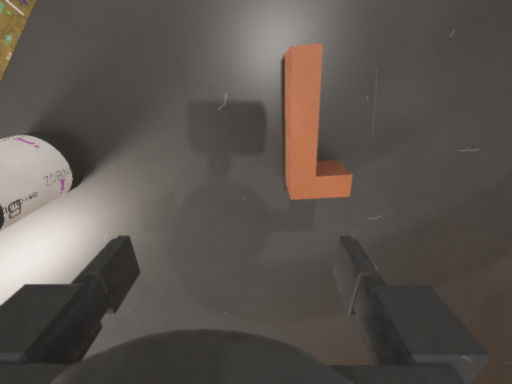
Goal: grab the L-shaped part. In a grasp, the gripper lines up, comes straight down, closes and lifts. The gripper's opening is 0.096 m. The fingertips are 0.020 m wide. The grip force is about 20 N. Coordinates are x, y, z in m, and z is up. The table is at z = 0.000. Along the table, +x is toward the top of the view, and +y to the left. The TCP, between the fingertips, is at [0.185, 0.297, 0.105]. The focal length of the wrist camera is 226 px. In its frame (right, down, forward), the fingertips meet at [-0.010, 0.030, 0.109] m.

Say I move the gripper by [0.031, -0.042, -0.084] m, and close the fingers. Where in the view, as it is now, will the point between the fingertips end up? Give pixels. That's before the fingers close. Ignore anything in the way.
[299, 146]

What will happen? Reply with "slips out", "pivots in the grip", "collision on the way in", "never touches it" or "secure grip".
secure grip

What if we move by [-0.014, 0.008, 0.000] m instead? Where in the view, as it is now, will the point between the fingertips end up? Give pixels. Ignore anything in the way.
[221, 276]

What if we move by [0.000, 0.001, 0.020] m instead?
[228, 289]
